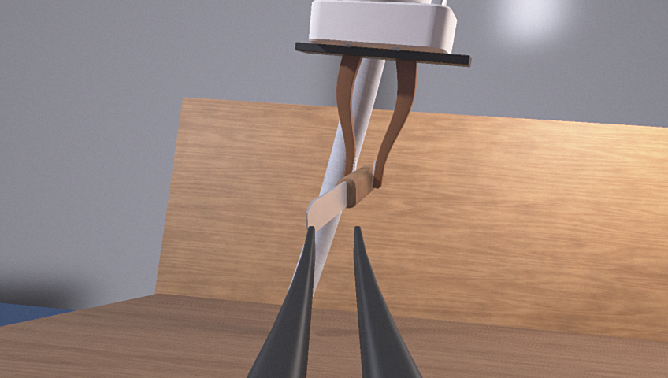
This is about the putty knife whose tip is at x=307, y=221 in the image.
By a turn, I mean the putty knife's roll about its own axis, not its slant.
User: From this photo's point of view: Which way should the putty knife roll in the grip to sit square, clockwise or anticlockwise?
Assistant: Clockwise

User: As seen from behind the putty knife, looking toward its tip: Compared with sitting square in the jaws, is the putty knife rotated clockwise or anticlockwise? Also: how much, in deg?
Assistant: 9° clockwise

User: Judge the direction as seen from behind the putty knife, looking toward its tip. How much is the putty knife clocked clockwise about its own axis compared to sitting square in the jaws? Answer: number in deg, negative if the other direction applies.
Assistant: 9

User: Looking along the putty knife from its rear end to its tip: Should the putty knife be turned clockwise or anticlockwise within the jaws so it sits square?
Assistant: Anticlockwise

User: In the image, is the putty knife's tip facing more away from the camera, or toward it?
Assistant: Toward
